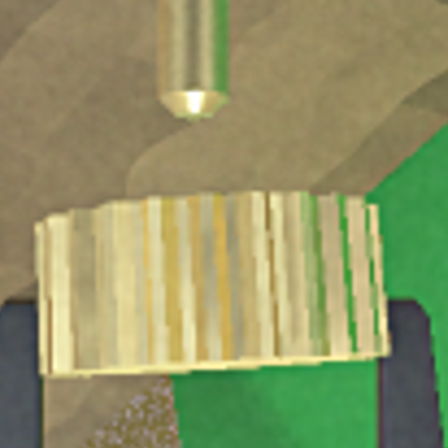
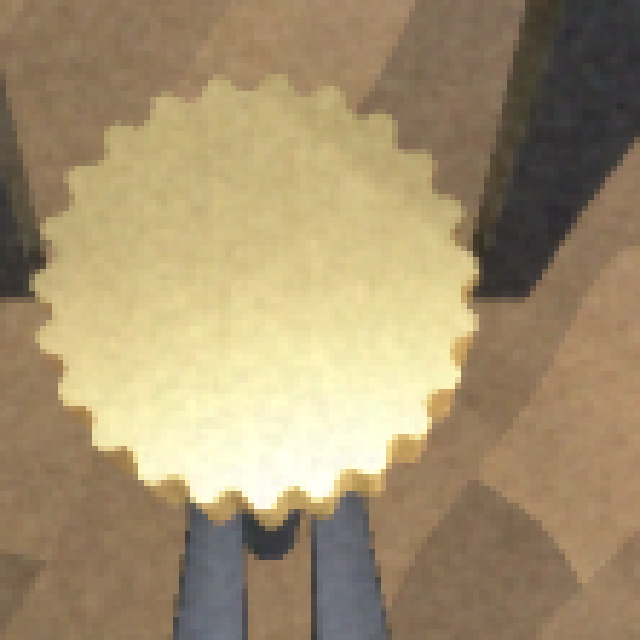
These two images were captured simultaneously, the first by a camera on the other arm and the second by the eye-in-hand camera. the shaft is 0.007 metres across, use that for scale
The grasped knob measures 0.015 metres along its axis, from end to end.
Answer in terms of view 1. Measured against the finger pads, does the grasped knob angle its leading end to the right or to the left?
left

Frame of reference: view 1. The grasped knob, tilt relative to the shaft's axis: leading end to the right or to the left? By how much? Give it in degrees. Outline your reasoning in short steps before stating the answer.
Leading end at (206, 219)
10 mm back along its center line: (212, 318)
If it were straight, that would be at (206, 318)
The difference has a component of 5.3 px to the right
At about 9.95 px/mm, that's 5.3 / 9.95 = 0.5 mm
Its tail end leans asin(0.5 / 10) = 3° that way, so its leading end points to the left
Answer: 3° left

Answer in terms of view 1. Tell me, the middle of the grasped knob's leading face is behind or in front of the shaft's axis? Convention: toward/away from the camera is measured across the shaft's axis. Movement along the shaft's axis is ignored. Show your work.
Leading end at (206, 219), shaft at (194, 114)
Gap along the axis ≈ 9.6 mm
Pushed straight on, it lands at (205, 127)
Its miss has a component of 12.7 px away from the viewer
Scale that way ≈ 2.08 px/mm
Offset = 12.7 / 2.08 = 6.1 mm
Answer: behind
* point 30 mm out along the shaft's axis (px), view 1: (195, 426)
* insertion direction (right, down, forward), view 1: [0.00, -0.97, 0.24]
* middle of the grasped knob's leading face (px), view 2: (264, 329)
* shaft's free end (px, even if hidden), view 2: (278, 416)
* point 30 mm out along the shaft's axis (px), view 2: (283, 350)
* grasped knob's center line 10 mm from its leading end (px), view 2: (258, 302)
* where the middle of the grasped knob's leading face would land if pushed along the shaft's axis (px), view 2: (263, 351)
